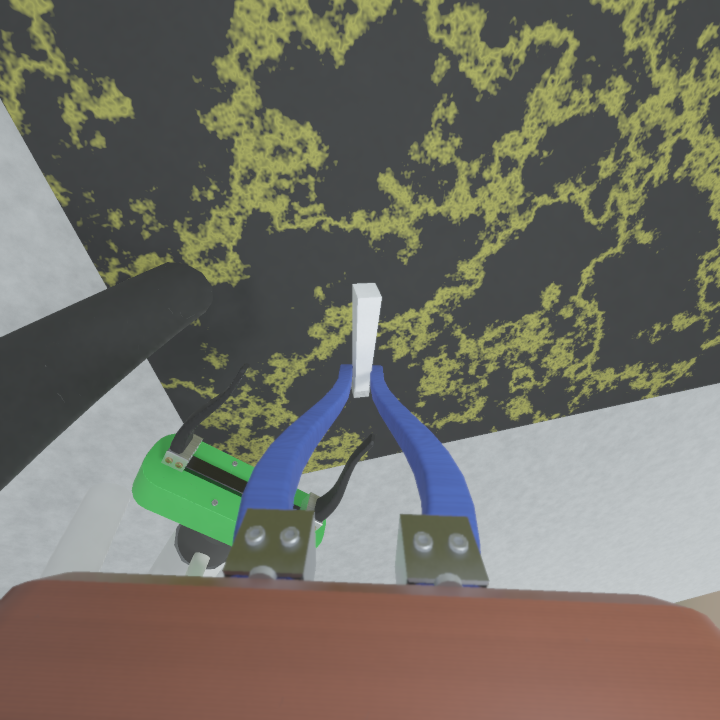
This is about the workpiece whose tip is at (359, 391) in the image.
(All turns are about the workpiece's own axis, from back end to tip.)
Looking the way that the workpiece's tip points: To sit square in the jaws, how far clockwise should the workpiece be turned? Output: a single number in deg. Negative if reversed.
12
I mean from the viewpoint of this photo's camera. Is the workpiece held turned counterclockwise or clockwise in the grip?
Counterclockwise
